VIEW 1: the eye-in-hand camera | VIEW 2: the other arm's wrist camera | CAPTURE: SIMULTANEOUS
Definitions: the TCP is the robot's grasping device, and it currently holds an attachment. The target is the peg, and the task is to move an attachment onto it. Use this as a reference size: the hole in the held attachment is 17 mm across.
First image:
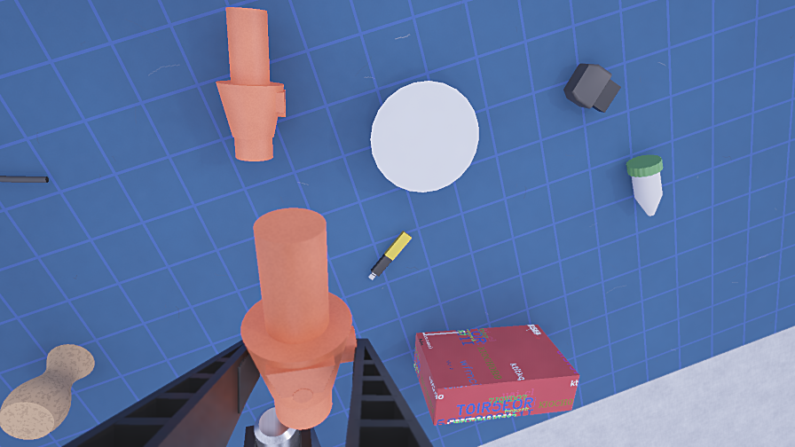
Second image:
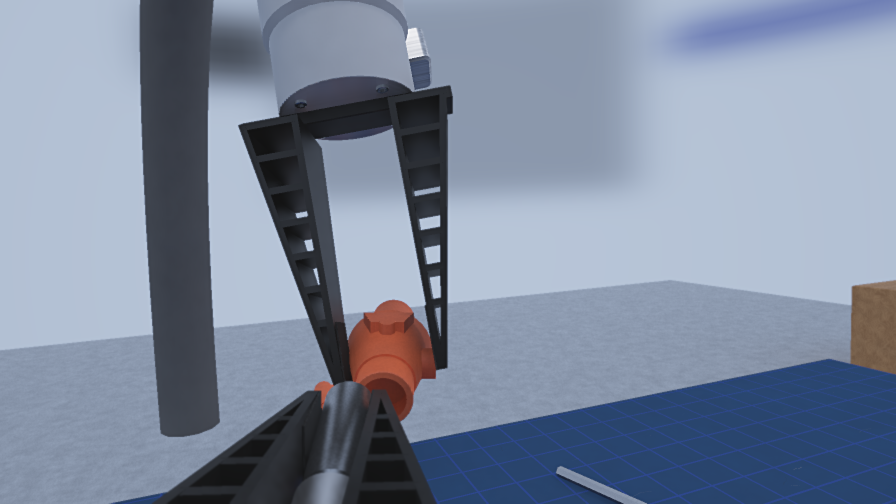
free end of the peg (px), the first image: [275, 421]
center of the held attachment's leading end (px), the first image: [304, 405]
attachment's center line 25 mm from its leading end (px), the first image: [300, 360]
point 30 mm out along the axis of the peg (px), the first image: [267, 372]
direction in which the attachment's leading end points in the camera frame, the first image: [-0.05, 0.87, 0.49]
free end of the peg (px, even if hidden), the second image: [350, 399]
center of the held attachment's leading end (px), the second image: [383, 399]
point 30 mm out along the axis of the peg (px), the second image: [358, 356]
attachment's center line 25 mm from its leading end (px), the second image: [387, 368]
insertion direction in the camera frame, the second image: [0.07, 0.30, -0.95]
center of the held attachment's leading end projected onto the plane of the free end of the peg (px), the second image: [382, 405]
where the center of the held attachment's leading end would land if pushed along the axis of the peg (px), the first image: [304, 410]
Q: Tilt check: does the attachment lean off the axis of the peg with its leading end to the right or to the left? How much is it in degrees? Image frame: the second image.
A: 1.4 deg left
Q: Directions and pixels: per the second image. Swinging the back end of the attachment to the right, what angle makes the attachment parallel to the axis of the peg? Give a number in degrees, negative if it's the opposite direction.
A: -1.4
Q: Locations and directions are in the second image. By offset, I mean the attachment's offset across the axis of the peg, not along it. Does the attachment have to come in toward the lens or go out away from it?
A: in
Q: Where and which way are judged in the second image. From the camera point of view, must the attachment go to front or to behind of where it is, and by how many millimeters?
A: To front, 1 mm
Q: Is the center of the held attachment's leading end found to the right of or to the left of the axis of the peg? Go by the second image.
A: right
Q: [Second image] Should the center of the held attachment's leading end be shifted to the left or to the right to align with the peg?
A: left
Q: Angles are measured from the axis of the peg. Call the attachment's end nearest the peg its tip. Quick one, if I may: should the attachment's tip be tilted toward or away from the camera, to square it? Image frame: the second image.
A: Away
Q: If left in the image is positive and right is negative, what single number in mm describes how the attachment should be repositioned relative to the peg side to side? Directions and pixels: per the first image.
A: +11 mm
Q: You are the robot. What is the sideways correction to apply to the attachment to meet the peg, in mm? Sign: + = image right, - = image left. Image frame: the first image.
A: -11 mm
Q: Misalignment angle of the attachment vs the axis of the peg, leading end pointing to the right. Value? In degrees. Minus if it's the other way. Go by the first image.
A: -1.1
